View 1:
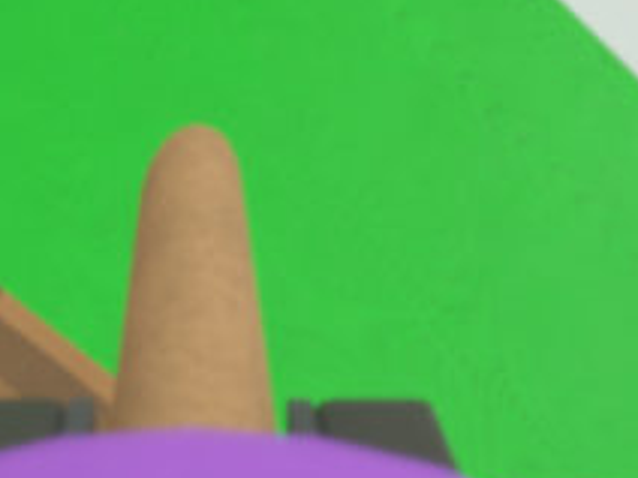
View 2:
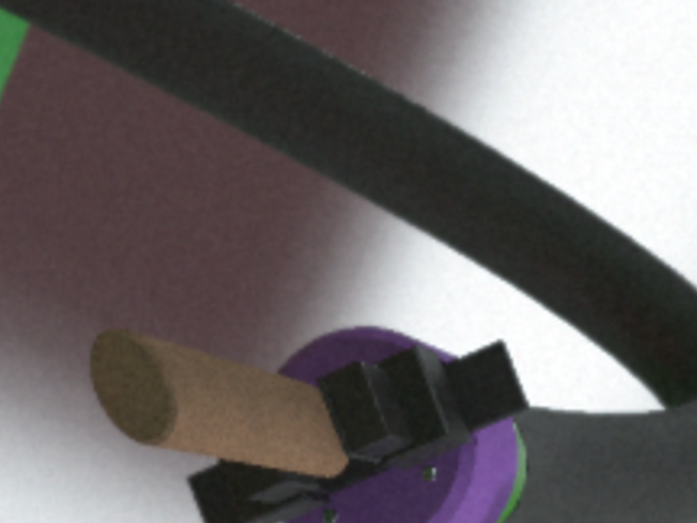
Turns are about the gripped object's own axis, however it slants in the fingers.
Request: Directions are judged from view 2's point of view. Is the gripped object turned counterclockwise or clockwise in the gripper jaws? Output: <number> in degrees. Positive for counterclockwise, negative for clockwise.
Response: +8
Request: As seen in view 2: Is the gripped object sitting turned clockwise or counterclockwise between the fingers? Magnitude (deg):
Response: Counterclockwise, 8°
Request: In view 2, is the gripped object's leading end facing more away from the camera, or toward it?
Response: Toward
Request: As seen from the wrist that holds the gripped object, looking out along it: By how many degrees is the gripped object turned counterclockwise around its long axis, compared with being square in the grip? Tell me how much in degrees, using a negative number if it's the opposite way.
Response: -8
